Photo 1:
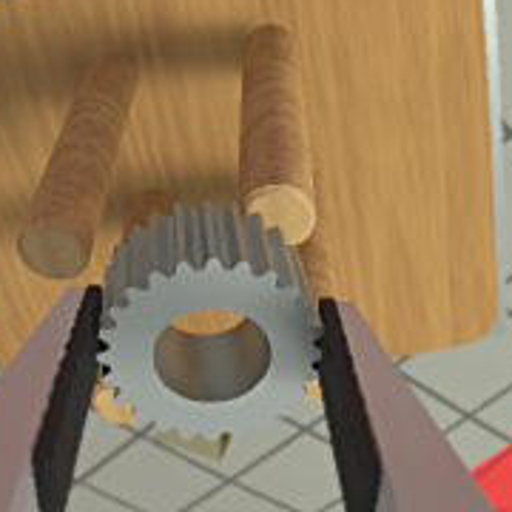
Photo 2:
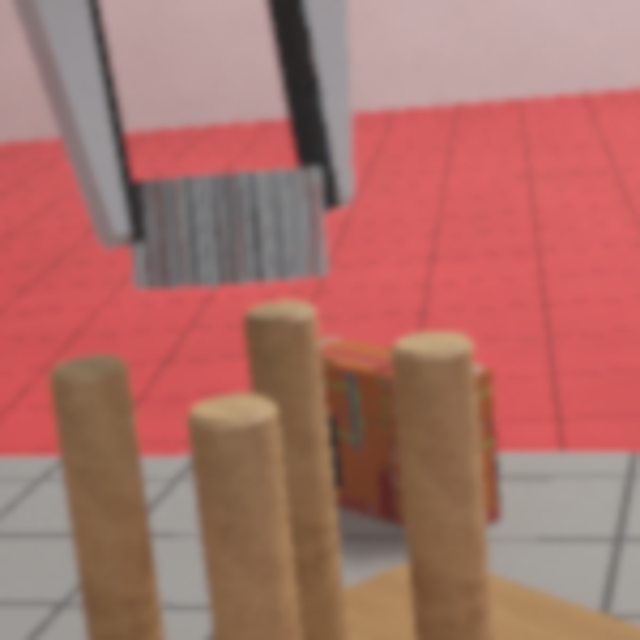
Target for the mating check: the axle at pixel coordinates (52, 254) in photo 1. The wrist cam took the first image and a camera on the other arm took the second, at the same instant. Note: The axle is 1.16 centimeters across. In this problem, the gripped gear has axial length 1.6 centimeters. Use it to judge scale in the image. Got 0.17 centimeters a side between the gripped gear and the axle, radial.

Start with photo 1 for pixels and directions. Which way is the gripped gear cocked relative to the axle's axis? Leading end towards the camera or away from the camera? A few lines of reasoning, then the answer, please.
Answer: If it were straight, the gripped gear would be seen about 41° from end-on
It's seen about 32° from end-on
Its back end leans 41 - 32 = 9° towards the camera, so its leading end points away from the camera
Answer: Away
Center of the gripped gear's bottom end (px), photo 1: [204, 291]
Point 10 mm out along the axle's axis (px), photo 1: [38, 298]
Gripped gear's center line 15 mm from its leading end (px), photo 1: [212, 354]
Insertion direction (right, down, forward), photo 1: [-0.12, -0.47, 0.87]
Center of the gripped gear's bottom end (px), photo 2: [231, 281]
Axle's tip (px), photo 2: [87, 364]
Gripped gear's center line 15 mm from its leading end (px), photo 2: [223, 179]
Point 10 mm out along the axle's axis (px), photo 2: [77, 296]
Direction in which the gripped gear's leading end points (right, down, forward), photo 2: [0.07, 0.99, 0.11]
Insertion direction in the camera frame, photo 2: [0.10, 0.95, 0.28]
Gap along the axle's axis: 7.6 mm
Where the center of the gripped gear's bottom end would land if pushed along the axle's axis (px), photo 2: [237, 330]
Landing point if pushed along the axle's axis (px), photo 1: [207, 258]
